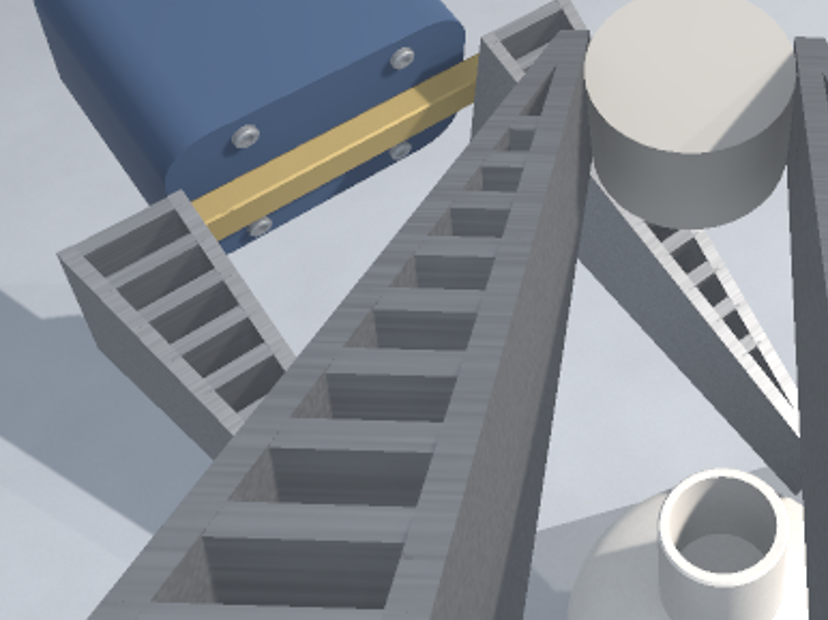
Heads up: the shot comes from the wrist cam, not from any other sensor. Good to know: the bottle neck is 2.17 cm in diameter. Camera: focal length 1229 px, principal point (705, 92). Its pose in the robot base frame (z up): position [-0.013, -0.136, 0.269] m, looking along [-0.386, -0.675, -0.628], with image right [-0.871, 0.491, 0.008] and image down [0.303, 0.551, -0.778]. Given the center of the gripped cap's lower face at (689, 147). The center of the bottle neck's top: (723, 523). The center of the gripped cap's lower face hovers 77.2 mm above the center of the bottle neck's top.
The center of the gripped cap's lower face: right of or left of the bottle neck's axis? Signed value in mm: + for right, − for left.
-6
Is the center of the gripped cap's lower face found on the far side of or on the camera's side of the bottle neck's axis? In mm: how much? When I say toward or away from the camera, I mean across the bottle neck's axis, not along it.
far side, 6 mm
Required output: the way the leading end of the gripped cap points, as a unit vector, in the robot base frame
[-0.11, -0.20, -0.97]
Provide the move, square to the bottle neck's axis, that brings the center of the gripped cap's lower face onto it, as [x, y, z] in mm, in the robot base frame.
[-2.0, 7.8, 0.0]
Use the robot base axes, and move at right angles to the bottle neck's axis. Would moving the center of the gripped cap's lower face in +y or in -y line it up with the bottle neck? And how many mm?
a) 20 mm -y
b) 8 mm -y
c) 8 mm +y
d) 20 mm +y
c
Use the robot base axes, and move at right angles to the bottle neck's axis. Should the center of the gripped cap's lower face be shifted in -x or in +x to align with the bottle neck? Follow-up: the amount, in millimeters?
-x, 2 mm
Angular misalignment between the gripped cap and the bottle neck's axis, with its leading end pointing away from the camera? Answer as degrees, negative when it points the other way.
13.2
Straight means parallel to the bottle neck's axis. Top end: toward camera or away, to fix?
away
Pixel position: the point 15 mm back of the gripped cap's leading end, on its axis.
(690, 74)
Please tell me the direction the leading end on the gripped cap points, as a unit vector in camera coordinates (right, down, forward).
[-0.01, 0.61, 0.79]
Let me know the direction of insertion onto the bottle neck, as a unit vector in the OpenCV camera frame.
[-0.01, 0.78, 0.63]
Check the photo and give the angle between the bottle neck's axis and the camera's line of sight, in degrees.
31.8°
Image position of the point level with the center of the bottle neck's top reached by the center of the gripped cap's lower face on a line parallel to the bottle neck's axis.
(689, 492)
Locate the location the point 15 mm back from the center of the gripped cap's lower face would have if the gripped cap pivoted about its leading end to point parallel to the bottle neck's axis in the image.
(689, 54)
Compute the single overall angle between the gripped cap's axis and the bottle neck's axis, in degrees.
13.2°
